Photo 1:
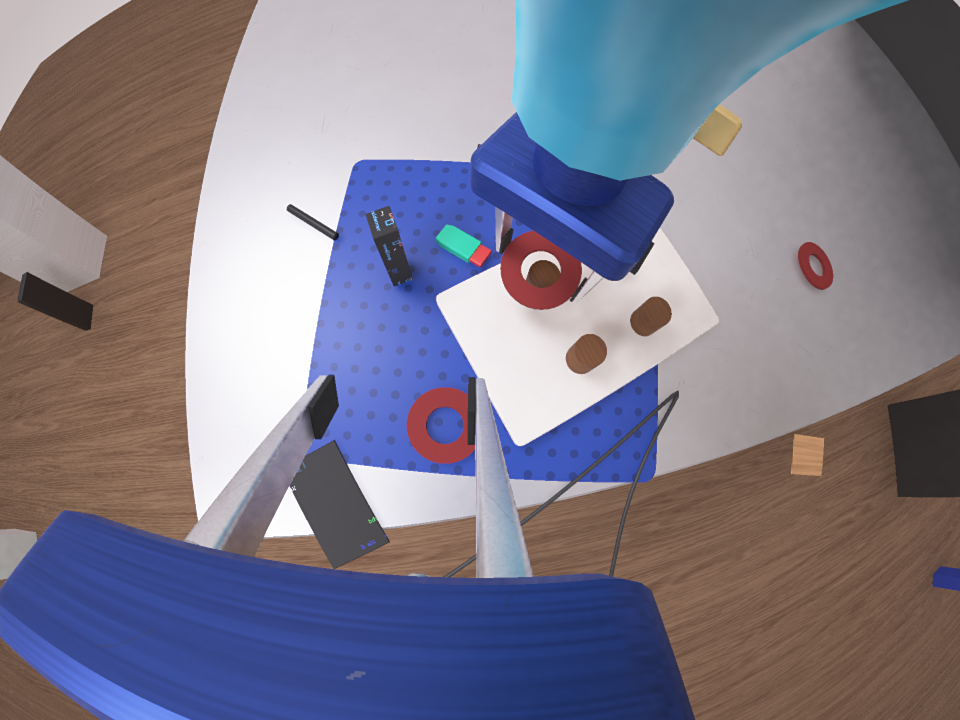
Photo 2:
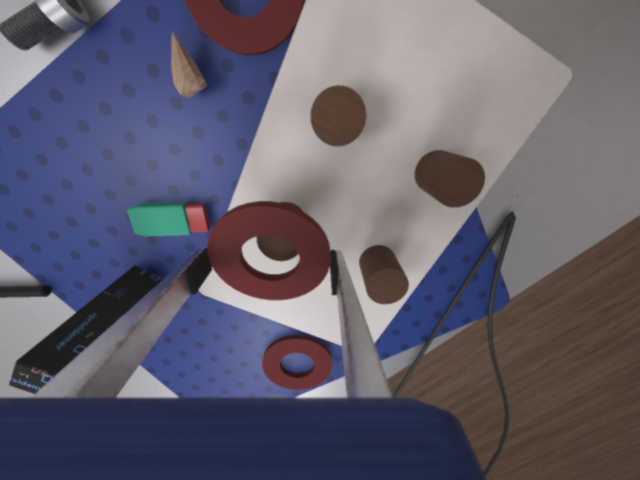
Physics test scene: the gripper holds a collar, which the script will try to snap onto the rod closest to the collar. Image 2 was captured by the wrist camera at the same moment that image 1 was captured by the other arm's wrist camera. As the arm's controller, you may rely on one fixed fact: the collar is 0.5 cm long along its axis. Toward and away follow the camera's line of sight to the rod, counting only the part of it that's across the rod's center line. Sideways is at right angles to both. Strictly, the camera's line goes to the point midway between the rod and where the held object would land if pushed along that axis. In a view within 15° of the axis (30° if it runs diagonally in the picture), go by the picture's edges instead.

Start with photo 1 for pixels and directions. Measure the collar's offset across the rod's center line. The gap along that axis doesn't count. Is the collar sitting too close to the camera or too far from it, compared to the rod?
Too close

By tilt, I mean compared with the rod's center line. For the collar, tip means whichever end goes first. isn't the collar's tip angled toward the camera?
no

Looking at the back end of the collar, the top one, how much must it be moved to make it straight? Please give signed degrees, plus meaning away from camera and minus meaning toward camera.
+12°

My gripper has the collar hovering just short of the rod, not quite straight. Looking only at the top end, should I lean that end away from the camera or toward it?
Away from the camera.

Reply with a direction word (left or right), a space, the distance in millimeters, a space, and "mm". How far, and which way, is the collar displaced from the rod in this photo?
left 3.8 mm

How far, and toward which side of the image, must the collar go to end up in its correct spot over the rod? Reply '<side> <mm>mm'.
right 3.8mm

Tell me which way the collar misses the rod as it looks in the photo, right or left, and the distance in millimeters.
Left, 3.8 millimeters

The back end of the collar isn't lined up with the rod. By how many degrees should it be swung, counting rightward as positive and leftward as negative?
+3°

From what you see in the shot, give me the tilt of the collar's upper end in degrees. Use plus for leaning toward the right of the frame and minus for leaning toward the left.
-3°

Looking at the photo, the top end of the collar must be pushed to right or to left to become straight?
right
